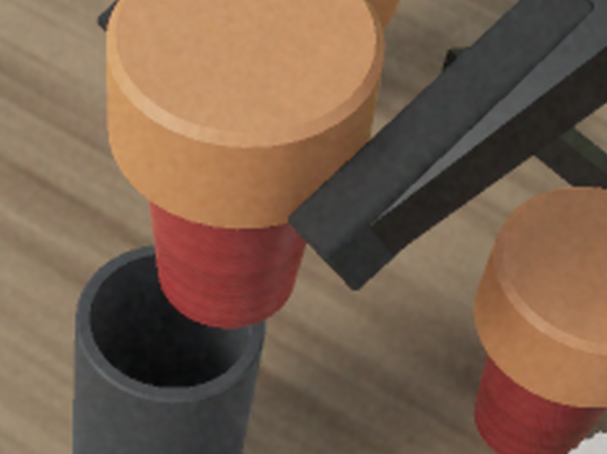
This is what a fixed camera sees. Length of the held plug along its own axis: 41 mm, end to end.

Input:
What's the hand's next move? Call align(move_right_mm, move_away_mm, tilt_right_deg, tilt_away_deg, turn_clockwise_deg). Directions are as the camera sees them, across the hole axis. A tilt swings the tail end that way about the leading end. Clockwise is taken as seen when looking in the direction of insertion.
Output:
align(-6.2, 0.5, 3, 0, 0)
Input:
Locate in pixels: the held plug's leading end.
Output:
(227, 270)
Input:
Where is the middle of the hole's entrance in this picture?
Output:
(170, 319)
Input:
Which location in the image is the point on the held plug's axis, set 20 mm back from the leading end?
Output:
(234, 165)
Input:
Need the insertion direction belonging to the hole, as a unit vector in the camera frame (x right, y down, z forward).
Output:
[0.00, 0.58, 0.82]
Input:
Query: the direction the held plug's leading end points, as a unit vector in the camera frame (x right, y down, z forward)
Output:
[0.05, 0.58, 0.82]
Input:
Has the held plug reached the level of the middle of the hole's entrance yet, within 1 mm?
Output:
No
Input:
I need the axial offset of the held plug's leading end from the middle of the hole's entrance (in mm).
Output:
12.7 mm
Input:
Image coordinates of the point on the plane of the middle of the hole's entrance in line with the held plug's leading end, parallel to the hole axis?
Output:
(218, 328)
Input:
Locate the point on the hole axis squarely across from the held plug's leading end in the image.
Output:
(176, 260)
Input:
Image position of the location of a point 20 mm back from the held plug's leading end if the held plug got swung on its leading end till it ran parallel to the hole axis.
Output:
(243, 165)
